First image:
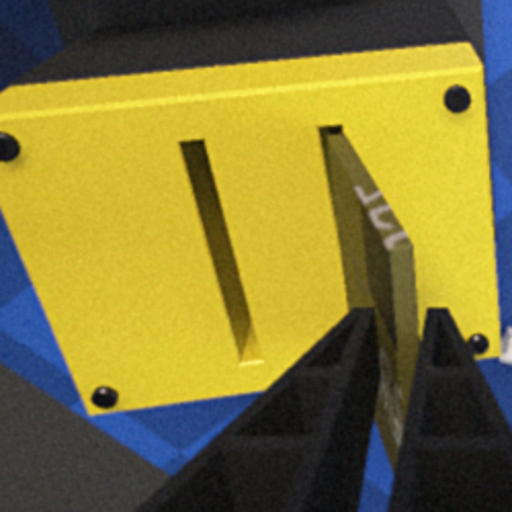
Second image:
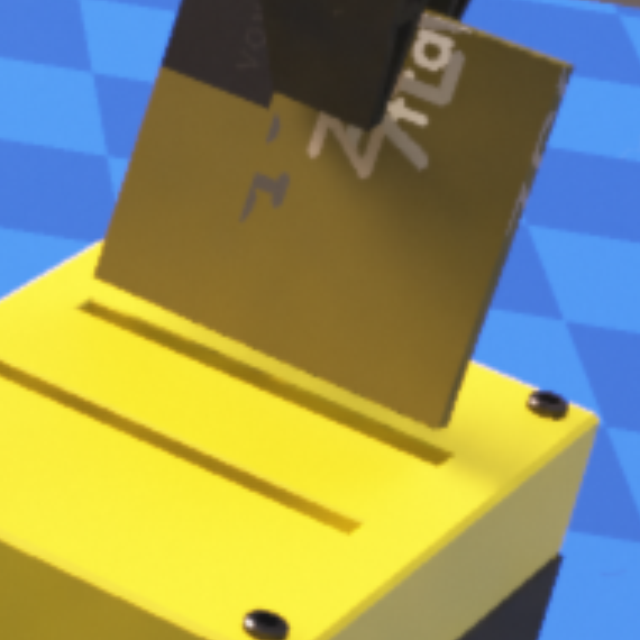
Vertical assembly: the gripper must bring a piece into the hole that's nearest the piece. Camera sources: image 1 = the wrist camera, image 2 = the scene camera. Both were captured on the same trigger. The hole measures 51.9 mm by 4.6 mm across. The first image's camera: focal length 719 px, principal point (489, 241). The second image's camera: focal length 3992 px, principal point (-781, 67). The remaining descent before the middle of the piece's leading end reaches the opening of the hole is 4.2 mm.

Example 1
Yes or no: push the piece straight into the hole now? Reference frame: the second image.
No. Tilt the piece's tail end 4° left and 11° toward the camera, pivoting on its leading end. Turn it 3° counterclockwise, as seen from its tail end. Then slide it straight in.
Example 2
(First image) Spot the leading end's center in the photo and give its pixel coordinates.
(349, 254)
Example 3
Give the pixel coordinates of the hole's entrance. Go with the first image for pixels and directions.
(350, 245)
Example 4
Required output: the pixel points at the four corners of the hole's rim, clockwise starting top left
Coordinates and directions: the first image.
(318, 128), (342, 125), (378, 344), (358, 347)
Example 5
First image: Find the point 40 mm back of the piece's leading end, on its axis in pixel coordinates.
(397, 365)
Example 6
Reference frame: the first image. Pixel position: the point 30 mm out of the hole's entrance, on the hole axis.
(348, 327)
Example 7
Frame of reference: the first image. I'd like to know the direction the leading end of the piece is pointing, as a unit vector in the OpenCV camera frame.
[-0.35, -0.42, 0.84]
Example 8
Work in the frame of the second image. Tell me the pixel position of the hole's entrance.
(259, 379)
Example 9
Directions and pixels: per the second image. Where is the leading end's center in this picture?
(264, 351)
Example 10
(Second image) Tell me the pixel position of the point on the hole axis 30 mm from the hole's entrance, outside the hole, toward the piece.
(313, 174)
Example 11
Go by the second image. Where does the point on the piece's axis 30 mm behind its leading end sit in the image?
(337, 136)
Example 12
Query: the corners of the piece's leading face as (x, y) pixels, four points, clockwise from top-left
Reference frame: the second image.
(91, 278), (103, 276), (447, 428), (436, 431)
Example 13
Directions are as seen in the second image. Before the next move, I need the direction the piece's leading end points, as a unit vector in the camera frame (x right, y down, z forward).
[-0.24, 0.94, 0.25]
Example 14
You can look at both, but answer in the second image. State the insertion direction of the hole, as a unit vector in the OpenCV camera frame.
[-0.12, 0.90, 0.41]
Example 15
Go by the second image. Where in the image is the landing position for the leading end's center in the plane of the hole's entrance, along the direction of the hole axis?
(257, 379)
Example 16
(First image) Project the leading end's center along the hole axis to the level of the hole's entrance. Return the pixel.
(349, 244)
